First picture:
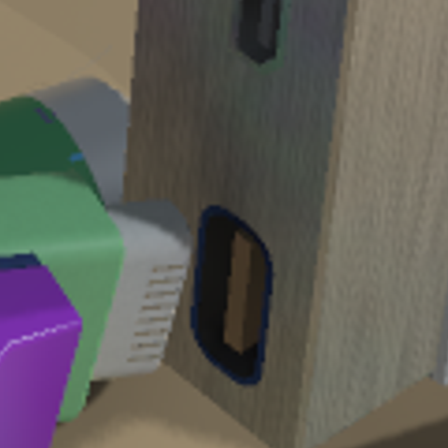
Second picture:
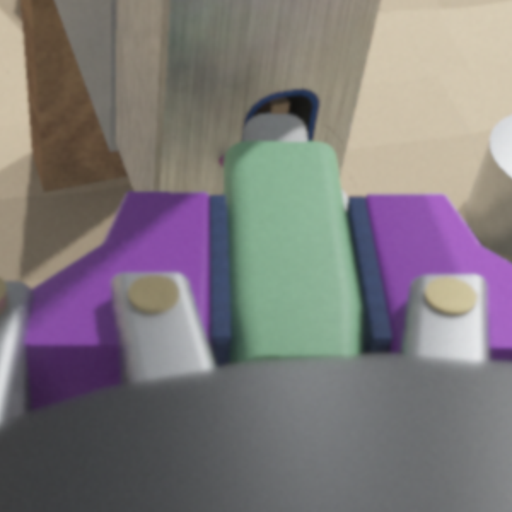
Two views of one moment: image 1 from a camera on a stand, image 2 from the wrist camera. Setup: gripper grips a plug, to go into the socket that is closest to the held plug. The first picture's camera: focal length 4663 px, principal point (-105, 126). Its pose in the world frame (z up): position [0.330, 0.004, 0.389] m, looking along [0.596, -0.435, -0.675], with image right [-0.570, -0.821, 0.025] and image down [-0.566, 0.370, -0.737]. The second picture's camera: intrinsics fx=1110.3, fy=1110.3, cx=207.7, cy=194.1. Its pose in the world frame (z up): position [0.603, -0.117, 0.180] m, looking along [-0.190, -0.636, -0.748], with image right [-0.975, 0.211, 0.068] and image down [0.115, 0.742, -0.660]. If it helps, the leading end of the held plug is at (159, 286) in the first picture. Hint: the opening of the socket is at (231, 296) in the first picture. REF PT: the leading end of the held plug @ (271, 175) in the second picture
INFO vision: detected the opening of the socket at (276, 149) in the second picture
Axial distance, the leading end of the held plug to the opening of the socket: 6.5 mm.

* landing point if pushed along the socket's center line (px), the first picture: (209, 256)
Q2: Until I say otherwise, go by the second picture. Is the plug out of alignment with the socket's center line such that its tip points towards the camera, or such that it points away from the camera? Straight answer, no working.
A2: away
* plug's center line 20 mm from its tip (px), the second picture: (281, 284)
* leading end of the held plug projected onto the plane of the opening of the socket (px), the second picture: (253, 138)
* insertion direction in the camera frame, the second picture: [-0.31, -0.73, 0.61]
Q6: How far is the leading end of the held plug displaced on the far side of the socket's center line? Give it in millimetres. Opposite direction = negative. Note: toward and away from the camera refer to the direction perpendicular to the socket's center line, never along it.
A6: -3.9
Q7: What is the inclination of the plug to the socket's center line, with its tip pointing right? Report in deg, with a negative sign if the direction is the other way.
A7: 12
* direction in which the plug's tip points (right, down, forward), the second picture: [-0.01, -0.60, 0.80]
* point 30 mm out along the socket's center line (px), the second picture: (370, 337)
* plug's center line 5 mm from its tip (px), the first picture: (113, 291)
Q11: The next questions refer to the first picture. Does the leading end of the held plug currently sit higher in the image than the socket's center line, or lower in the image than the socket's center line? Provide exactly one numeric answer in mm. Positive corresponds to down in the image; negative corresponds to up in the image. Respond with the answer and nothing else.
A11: -4.4
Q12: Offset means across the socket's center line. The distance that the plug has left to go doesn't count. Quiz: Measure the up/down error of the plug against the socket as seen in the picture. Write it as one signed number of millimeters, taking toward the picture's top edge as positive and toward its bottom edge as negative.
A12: +4.4 mm
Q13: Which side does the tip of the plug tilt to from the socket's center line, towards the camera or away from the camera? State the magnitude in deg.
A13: 1 degree towards
